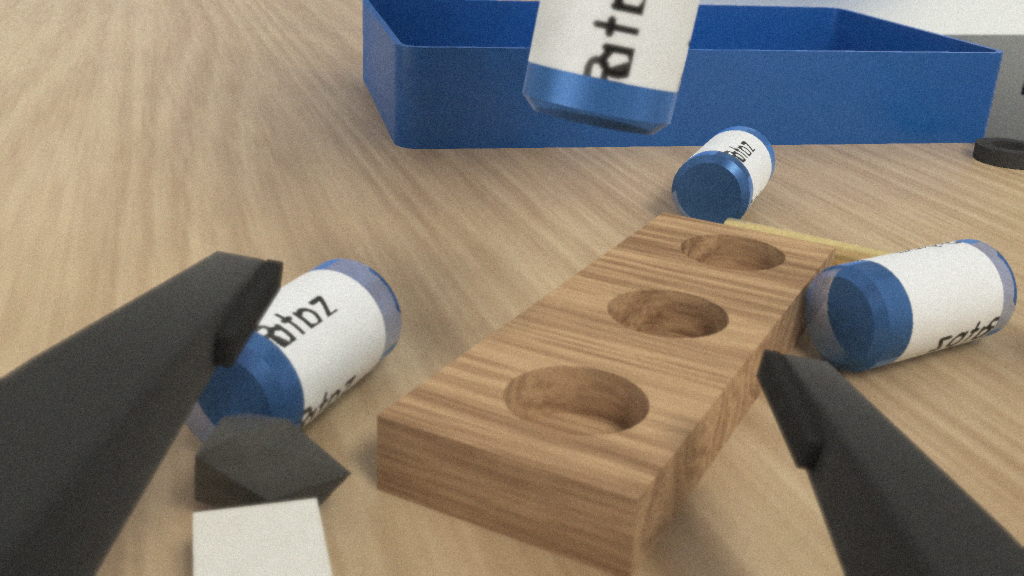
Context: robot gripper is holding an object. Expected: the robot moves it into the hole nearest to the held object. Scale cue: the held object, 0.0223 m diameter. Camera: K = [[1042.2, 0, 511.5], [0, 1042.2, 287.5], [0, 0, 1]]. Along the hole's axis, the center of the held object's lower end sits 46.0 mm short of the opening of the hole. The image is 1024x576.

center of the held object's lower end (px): (593, 120)
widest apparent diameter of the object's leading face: 123 px
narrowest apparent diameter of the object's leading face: 10 px
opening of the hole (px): (576, 398)
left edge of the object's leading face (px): (533, 108)
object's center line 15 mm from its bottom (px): (615, 18)
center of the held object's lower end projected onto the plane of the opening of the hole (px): (572, 396)
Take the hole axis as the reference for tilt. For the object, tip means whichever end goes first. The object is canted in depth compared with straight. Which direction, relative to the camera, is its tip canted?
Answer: Toward the camera
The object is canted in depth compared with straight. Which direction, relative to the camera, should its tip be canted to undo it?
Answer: Away from the camera
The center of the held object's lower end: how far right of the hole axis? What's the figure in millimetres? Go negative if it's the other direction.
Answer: -0.7
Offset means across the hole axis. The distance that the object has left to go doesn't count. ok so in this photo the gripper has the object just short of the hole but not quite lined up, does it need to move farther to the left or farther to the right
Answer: farther to the right
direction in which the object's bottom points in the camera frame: [-0.20, 0.95, 0.25]
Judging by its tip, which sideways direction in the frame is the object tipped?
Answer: Left
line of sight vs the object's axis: 86°
